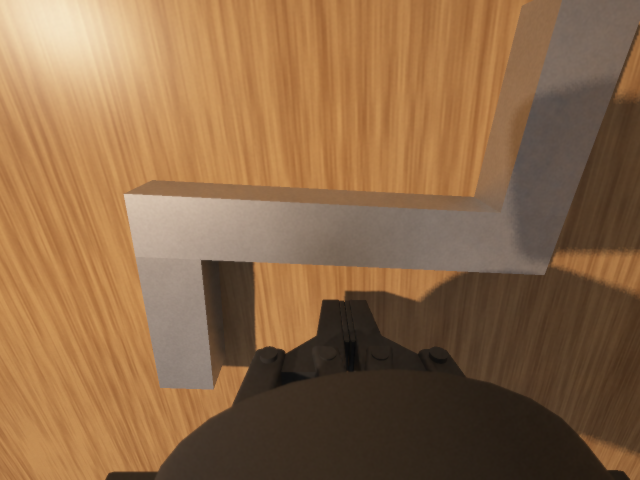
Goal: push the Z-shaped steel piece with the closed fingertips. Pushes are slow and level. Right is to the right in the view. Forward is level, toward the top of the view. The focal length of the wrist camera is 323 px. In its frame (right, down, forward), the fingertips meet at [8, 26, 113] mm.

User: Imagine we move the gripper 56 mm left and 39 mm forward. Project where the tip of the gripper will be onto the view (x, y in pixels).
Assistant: [161, 209]

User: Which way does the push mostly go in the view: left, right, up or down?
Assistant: left

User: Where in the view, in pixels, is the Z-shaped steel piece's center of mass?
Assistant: [344, 226]

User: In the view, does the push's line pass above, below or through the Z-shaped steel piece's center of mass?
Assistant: Below it

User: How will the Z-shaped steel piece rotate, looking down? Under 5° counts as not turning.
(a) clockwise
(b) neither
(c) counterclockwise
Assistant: a
